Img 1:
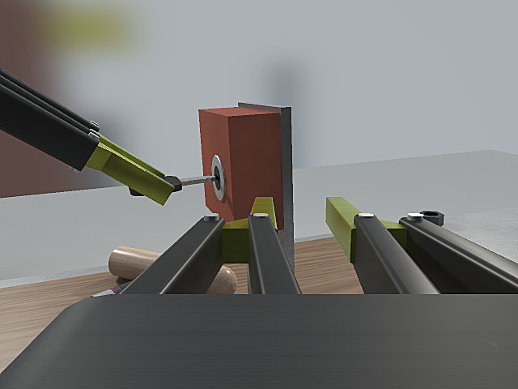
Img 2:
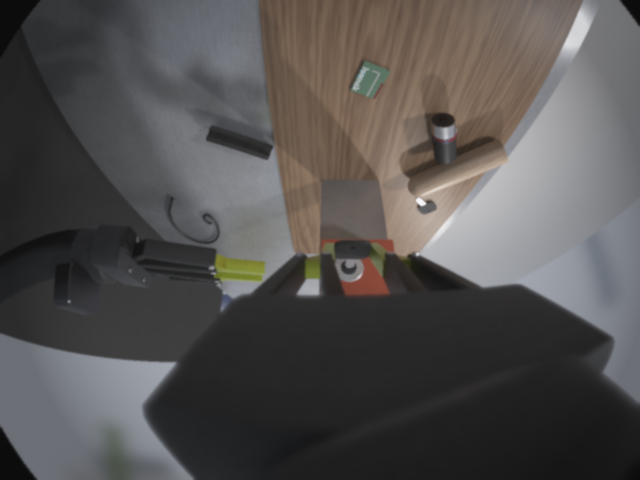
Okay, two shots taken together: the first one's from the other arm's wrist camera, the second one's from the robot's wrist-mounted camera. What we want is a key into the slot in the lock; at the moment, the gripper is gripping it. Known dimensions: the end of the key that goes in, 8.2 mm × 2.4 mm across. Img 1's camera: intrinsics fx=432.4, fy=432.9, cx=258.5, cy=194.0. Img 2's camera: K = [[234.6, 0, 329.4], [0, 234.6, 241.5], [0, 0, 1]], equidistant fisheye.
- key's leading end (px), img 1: [215, 178]
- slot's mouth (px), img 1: [217, 178]
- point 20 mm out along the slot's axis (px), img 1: [182, 182]
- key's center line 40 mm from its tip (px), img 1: [143, 186]
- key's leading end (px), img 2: [348, 266]
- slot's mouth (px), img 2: [348, 267]
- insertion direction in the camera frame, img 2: [0.00, 0.45, 0.89]
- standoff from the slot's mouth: 1 mm
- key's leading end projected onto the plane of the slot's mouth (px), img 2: [348, 267]
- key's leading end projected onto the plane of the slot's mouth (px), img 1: [217, 178]
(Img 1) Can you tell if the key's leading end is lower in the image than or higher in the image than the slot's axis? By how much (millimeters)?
0 mm
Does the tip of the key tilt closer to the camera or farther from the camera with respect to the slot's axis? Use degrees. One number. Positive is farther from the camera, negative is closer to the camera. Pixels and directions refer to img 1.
0
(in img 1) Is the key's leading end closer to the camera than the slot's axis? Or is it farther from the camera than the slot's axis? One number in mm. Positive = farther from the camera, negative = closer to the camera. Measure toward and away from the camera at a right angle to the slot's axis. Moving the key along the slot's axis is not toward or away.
0
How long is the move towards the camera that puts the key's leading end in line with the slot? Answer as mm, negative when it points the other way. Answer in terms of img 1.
0
